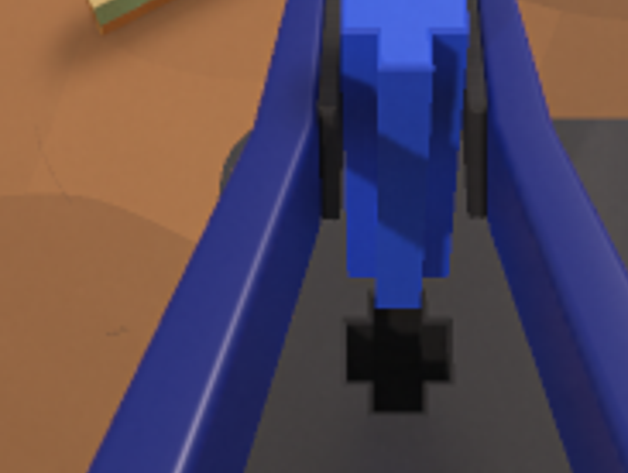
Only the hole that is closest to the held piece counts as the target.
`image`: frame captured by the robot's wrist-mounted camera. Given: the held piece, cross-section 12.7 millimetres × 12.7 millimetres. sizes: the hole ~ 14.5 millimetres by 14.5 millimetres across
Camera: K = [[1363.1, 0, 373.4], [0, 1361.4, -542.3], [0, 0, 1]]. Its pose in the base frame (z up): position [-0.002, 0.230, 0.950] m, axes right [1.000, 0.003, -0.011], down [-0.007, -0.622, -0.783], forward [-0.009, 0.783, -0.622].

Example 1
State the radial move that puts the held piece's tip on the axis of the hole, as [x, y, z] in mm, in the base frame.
[0.0, -0.9, 0.0]
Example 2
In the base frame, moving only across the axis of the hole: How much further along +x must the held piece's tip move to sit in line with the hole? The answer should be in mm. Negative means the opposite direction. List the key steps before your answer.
Move right ≈ 0.0 mm, along [1.00, -0.01, 0.00]
Move to the far side ≈ -0.9 mm, along [0.01, 1.00, 0.00]
x: 0.0 × 1.0 + -0.9 × 0.01 = 0.0 mm
=> 0.0
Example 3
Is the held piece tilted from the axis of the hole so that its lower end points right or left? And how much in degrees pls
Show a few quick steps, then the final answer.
Lower end at x=397, y=255
50 mm back along its center line: x=402, y=57
If it were straight, that would be at x=397, y=57
The difference has a component of 5.2 px right
At about 9.48 px/mm, that's 5.2 / 9.48 = 0.5 mm
Its top leans asin(0.5 / 50) = 1° that way, so its lower end points left
=> 1° left
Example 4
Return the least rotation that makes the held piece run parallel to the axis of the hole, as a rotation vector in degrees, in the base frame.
[0, -1, 0]
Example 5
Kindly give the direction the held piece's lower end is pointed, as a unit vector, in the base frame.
[-0.01, 0.00, -1.00]
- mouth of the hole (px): x=397, y=351
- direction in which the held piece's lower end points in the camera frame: [0.00, 0.78, 0.62]
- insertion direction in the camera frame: [0.01, 0.78, 0.62]
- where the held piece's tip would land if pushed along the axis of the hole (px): x=397, y=344
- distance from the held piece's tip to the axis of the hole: 0.9 mm
